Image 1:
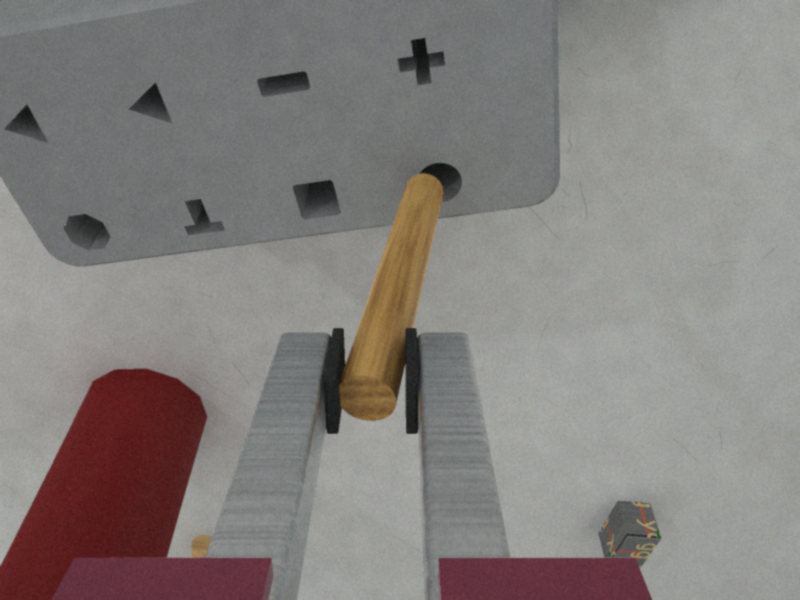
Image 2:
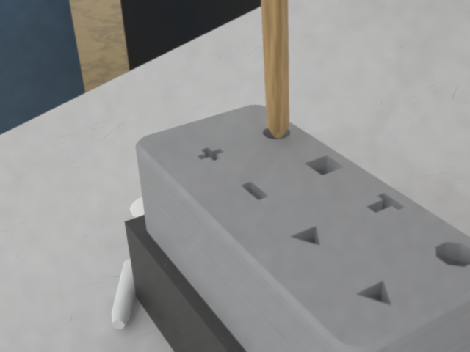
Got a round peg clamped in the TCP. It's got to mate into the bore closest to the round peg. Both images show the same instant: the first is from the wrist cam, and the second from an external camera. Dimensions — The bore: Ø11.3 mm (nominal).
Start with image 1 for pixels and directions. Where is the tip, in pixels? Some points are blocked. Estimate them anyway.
[427, 181]
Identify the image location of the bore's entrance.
[439, 183]
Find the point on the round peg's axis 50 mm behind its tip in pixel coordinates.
[395, 294]
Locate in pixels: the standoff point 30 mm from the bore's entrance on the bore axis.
[444, 255]
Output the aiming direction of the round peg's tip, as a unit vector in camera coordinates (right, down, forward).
[0.15, -0.56, 0.82]
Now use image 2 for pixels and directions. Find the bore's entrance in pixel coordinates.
[276, 132]
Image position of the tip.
[278, 135]
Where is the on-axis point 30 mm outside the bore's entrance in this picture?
[276, 63]
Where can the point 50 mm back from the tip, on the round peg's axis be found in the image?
[275, 22]
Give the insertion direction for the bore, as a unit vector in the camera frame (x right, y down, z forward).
[0.03, 0.85, 0.53]
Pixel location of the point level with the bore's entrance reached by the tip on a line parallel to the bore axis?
[278, 136]
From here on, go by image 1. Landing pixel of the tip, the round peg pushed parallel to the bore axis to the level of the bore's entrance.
[426, 180]
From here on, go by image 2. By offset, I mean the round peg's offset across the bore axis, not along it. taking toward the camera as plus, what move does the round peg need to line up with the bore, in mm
-3 mm
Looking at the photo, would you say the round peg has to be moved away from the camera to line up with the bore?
Yes
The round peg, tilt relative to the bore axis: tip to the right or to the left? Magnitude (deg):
right, 1.5 degrees
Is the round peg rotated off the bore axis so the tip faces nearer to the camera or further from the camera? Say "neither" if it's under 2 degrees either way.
further
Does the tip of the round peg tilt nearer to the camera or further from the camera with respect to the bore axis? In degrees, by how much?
further, 9.8 degrees
